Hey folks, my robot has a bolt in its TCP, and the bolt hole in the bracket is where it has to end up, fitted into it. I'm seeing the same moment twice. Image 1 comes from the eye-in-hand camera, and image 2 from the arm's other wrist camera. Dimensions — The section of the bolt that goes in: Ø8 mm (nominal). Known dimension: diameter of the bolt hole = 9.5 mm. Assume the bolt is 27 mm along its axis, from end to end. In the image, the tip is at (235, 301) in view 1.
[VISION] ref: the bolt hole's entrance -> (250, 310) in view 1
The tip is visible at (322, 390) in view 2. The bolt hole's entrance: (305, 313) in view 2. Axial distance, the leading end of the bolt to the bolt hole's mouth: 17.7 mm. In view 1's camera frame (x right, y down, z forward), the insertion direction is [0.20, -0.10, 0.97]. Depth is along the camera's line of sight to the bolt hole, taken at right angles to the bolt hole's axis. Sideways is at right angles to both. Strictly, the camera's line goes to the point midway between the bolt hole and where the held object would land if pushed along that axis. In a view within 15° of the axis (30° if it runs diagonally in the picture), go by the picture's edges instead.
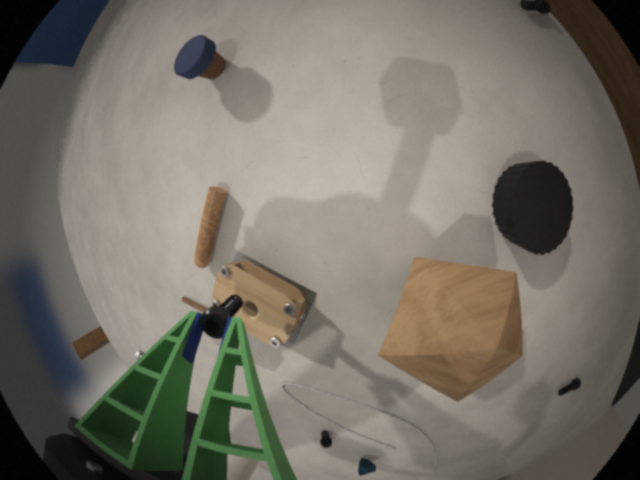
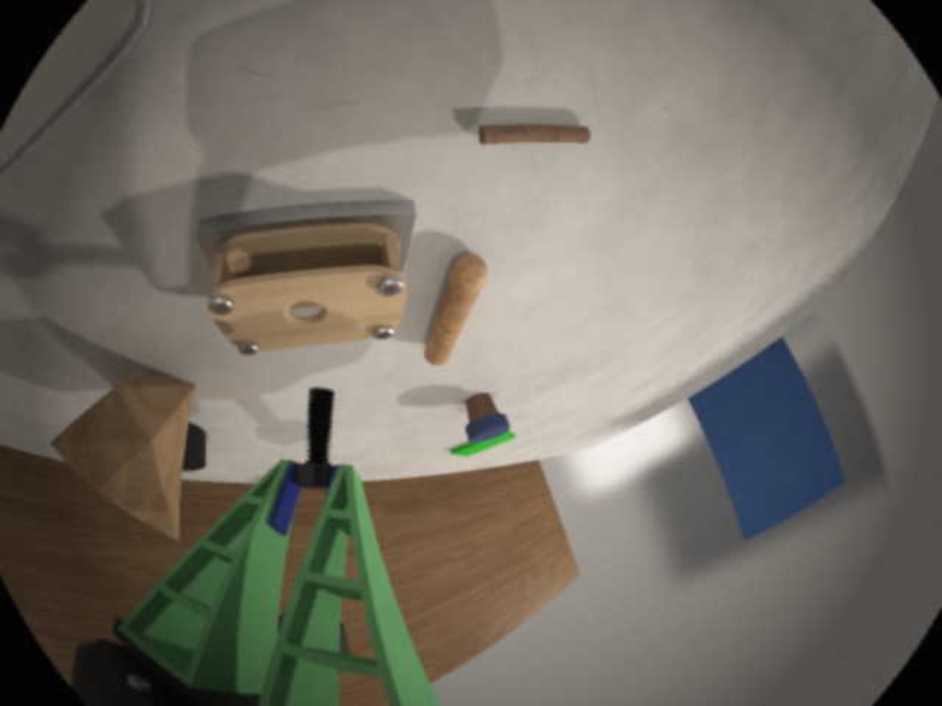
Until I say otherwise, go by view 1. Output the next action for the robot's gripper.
Swing the bolt's rear end 7 degrees toward the top of the picture and 10 degrees away from the viewer, pivoting on its tip. Shift the bolt 8.0 mm toward the bottom of the picture and 9.8 mm away from the viewer. Then guide it straight in.
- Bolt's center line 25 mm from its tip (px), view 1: (214, 324)
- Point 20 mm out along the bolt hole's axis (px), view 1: (231, 324)
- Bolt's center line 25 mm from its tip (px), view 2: (318, 480)
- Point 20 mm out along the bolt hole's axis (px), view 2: (309, 384)
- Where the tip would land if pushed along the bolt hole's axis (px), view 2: (317, 334)
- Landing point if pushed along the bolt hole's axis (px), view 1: (253, 290)
